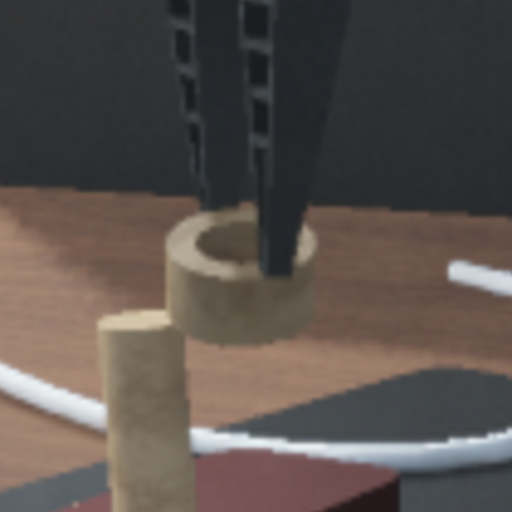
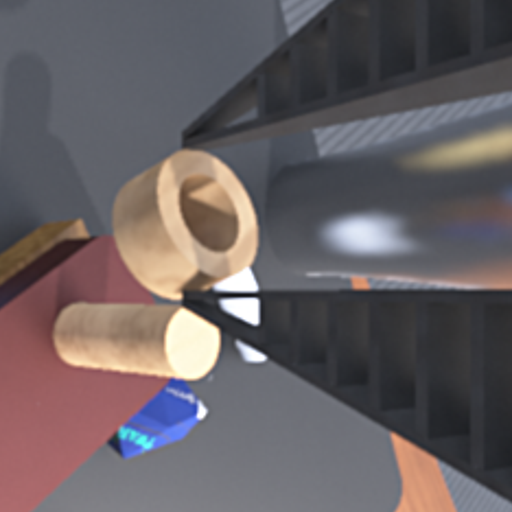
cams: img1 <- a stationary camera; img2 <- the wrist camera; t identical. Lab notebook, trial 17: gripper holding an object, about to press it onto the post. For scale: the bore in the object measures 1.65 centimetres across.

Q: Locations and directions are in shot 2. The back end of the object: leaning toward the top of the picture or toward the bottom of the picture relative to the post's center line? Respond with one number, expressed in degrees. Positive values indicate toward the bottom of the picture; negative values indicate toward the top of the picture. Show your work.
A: Leading end at [161, 237]
10 mm back along its center line: [195, 219]
If it were straight, that would be at [196, 234]
The difference has a component of 14.8 px toward the top of the picture
At about 5.06 px/mm, that's 14.8 / 5.06 = 2.9 mm
Its back end leans asin(2.9 / 10) = 17° that way, so its leading end points toward the bottom of the picture
Final answer: -17
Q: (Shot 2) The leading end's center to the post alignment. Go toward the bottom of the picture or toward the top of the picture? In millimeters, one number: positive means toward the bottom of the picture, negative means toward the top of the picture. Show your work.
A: Leading end at [161, 237], post at [192, 342]
Gap along the axis ≈ 4.0 mm
Pushed straight on, it lands at [149, 238]
Its miss has a component of 103.9 px toward the top of the picture
Scale that way ≈ 4.64 px/mm
Offset = 103.9 / 4.64 = 22.4 mm
Final answer: 22.4
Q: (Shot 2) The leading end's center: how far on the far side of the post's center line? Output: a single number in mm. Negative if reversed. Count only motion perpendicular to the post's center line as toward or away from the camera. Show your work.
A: Shot 2: leading end at [161, 237], post at [192, 342]
Shot 1: leading end at [240, 311], post at [139, 320]
Let g be the gap along the axis, d the offset away from shot 2's camera, and s the offset downward in shot 2
s ≈ -22.4 mm
In shot 2 it looks -7.6 mm out along the axis: 0.71 g + 0.71 d + 0.06 s = -7.6
In shot 1 it looks 0.1 mm out along the axis: 0.98 g - 0.06 d + 0.2 s = 0.1
Solving: g = 3.9 mm, d = -12.7 mm
Final answer: -12.7
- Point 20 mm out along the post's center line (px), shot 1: [131, 214]
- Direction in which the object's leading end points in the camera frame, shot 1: [0.03, 0.89, 0.46]
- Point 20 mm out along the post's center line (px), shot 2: [264, 346]
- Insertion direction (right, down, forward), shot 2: [-0.58, 0.00, 0.82]
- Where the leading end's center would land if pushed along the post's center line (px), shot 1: [242, 333]
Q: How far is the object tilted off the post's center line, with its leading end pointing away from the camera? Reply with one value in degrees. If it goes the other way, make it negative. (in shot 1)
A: 17
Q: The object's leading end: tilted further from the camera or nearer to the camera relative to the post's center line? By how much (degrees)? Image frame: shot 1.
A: Further, 17 deg
